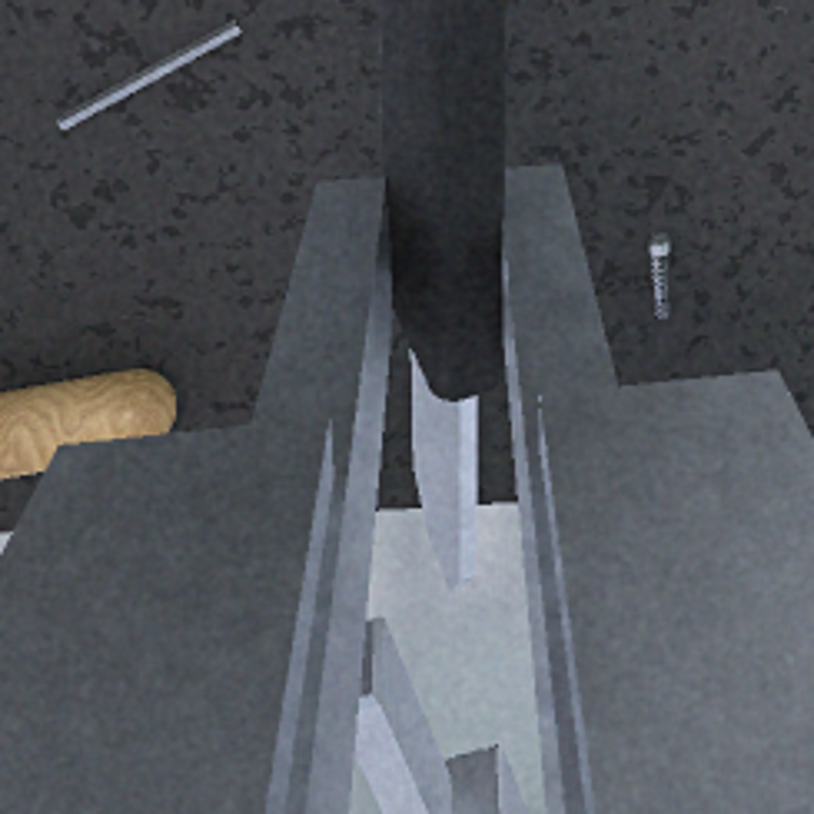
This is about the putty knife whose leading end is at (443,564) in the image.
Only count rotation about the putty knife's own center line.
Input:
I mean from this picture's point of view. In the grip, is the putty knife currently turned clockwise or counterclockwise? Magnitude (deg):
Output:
Counterclockwise, 18°

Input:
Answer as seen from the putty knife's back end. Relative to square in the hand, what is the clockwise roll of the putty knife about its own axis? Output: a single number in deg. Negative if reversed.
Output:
-18

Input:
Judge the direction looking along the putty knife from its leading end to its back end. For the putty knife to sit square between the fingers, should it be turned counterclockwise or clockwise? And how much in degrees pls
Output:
Counterclockwise, 18°

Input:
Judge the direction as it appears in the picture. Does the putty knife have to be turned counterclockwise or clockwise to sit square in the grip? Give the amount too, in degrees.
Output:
Clockwise, 18°
